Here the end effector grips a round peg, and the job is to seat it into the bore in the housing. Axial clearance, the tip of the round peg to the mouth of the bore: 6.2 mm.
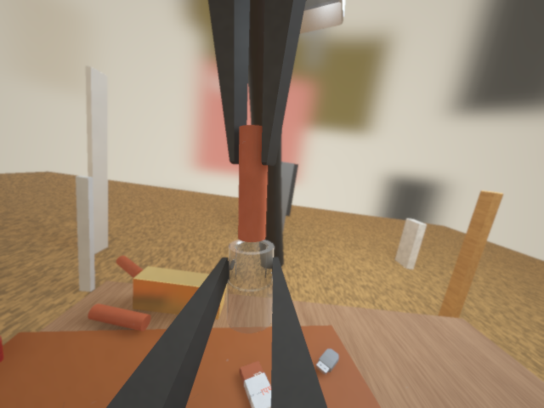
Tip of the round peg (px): [251, 237]
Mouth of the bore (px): [251, 245]
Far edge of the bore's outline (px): [251, 240]
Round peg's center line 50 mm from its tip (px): [253, 169]
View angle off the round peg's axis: 71°
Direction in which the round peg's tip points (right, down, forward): [-0.04, 0.99, 0.16]
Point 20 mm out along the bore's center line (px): [252, 219]
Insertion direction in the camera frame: [-0.04, 0.99, 0.16]
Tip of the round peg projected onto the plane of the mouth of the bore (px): [251, 245]
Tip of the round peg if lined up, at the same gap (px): [251, 237]
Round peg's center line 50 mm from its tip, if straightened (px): [253, 169]
